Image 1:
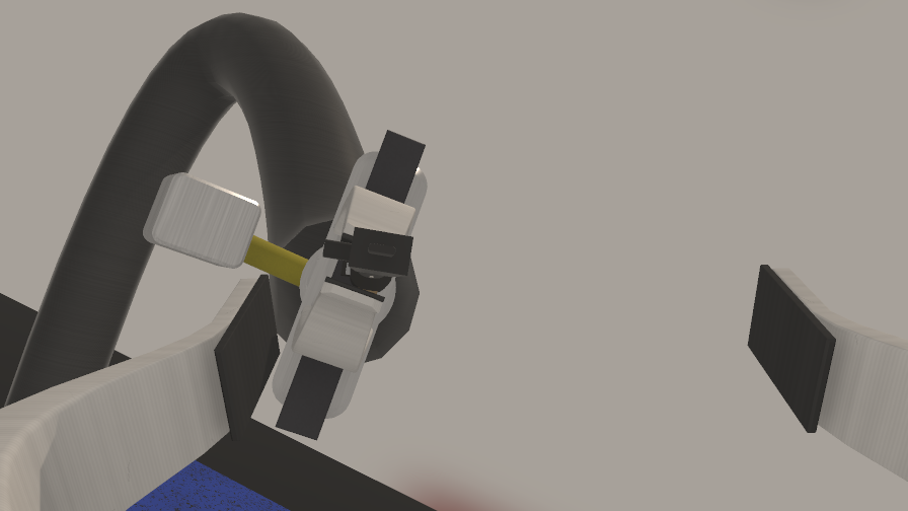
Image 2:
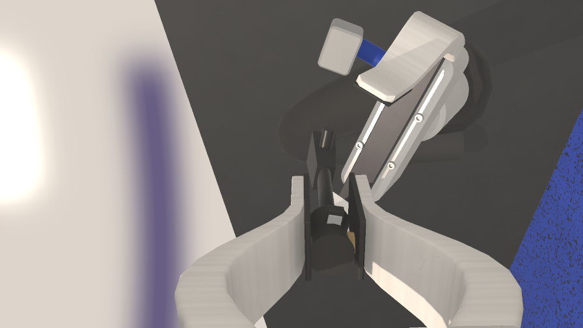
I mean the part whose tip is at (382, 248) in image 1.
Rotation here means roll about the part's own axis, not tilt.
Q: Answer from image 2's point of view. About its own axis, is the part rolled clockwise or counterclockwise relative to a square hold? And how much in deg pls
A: clockwise, 11°

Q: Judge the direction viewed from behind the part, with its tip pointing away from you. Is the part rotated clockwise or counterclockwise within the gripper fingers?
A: clockwise

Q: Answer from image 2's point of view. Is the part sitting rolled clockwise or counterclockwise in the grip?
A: clockwise
